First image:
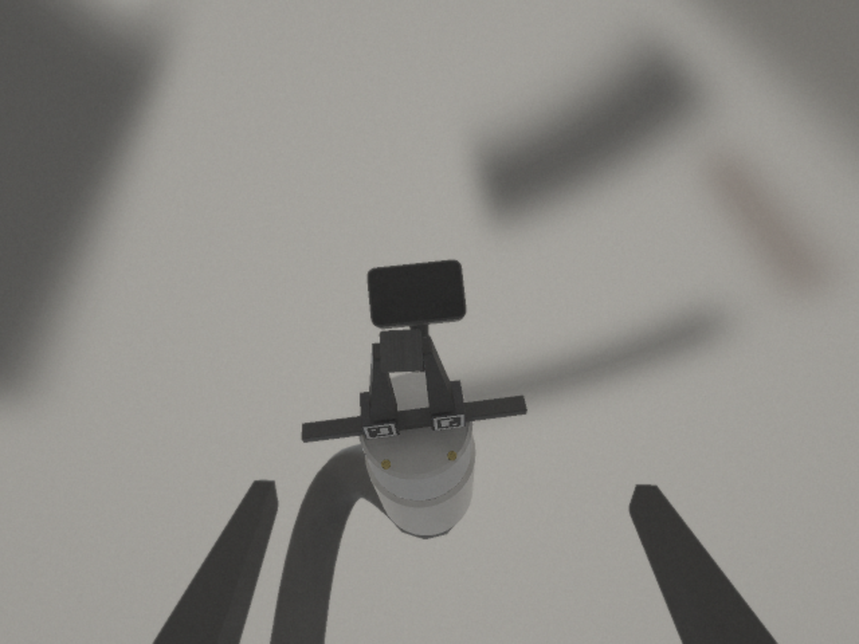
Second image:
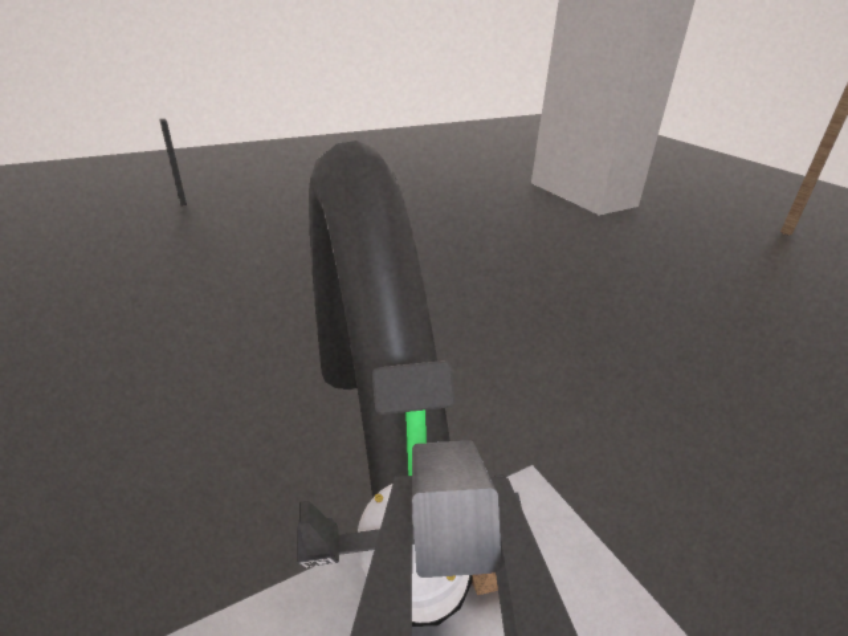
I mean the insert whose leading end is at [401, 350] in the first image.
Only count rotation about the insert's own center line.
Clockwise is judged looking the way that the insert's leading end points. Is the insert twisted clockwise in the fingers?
no
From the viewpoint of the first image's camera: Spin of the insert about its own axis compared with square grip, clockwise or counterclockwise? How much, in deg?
clockwise, 4 deg
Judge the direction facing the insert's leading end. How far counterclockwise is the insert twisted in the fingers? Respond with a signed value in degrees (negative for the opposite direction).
-4
